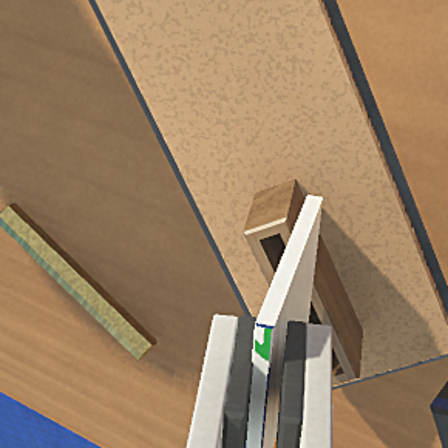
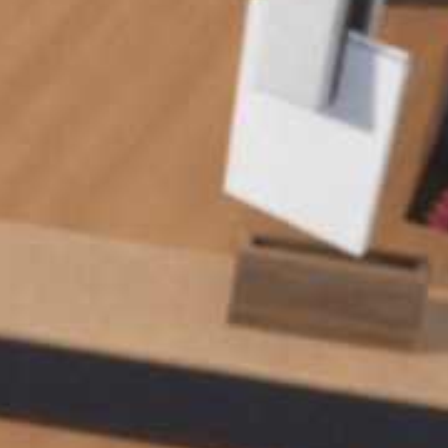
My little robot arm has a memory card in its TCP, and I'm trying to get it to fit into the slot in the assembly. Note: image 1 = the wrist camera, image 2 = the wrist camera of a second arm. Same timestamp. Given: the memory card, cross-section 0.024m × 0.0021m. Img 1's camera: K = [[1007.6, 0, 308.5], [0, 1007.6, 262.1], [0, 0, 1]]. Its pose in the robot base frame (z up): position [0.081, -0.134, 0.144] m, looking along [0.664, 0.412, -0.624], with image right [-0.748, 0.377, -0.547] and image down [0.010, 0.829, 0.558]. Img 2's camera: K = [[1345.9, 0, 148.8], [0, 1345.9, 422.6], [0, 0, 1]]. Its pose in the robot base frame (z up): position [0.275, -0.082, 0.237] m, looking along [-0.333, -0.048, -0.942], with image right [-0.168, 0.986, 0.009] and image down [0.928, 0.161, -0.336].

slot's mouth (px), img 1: (303, 308)
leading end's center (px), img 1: (307, 271)
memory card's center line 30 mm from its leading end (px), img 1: (260, 402)
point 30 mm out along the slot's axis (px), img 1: (280, 437)
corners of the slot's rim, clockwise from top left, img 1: (258, 239), (279, 233), (344, 373), (324, 378)
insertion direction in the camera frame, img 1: [0.08, -0.47, 0.88]
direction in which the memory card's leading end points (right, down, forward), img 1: [0.18, -0.49, 0.85]
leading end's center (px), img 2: (294, 219)
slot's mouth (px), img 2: (334, 253)
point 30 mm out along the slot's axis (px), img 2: (375, 65)
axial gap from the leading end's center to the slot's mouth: 0.24 cm
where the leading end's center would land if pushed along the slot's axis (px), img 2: (291, 233)
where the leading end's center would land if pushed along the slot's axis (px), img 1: (308, 263)

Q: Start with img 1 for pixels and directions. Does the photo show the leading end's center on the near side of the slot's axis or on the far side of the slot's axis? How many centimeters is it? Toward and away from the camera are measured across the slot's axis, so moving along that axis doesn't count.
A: near side, 0.76 cm

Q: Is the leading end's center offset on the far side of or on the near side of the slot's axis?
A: near side

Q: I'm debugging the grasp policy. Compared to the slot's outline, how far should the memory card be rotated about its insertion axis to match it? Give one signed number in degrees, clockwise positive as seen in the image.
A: -28°

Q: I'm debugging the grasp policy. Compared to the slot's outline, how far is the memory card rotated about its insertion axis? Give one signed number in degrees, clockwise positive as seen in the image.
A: 28°

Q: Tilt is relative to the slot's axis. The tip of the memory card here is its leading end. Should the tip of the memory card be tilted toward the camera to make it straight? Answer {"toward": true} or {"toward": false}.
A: {"toward": false}
